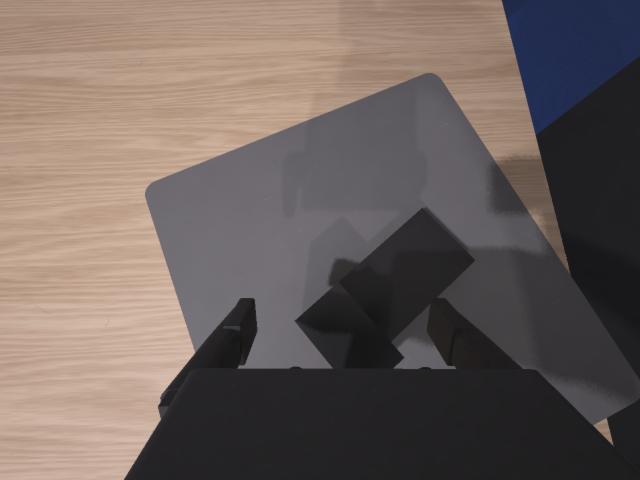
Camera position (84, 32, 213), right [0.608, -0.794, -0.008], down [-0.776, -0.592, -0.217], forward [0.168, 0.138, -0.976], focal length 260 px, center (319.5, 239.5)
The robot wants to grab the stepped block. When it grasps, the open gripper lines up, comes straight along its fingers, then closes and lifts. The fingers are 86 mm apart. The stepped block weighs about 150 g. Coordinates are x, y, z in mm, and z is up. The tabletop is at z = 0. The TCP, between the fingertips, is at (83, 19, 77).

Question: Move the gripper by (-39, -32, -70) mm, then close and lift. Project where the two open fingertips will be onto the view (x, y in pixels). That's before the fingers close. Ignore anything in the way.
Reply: (278, 381) and (398, 381)

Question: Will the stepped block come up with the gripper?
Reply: No.

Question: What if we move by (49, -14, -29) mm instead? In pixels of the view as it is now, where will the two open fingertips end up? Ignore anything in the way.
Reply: (334, 262) and (470, 262)

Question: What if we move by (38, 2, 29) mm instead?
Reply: (294, 240) and (500, 240)
